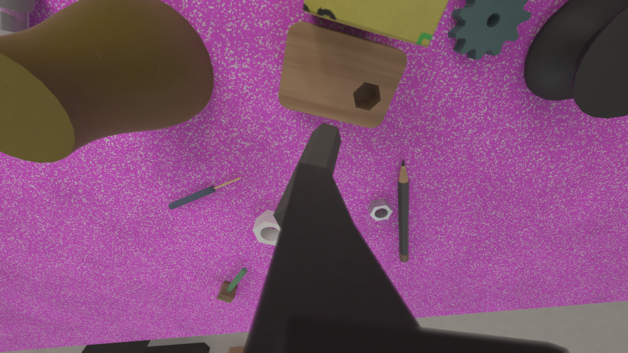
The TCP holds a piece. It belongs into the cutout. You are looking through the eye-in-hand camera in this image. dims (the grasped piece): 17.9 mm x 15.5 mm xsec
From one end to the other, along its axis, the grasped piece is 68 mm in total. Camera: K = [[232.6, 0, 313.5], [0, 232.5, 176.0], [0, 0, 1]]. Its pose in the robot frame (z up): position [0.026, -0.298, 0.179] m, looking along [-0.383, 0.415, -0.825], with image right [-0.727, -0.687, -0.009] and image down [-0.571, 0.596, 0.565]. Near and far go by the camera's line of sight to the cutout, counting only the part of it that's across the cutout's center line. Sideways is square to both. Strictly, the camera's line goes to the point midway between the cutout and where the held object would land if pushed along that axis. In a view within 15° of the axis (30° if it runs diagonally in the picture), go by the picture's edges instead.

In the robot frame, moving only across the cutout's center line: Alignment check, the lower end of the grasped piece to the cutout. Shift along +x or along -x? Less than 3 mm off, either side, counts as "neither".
-x
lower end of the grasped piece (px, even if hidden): (327, 135)
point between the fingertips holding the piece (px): (307, 189)
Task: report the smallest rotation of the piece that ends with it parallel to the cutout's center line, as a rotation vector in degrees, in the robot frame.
[11, -6, 0]
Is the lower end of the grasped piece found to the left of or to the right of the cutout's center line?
left
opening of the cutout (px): (367, 96)
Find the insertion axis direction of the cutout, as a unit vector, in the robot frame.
[0.00, 0.00, -1.00]
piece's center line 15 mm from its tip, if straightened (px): (328, 147)
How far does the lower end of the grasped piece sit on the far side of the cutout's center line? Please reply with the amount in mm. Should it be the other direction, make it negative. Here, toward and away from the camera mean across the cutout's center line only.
6
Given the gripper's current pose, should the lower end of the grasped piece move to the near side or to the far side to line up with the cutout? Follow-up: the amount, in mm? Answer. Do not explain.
6 mm to the near side
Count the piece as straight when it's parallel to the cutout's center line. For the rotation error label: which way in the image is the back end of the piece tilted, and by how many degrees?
Left, 12°
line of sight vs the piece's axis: 29°
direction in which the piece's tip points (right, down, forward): [0.21, -0.60, 0.77]
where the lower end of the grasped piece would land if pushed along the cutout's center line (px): (325, 120)
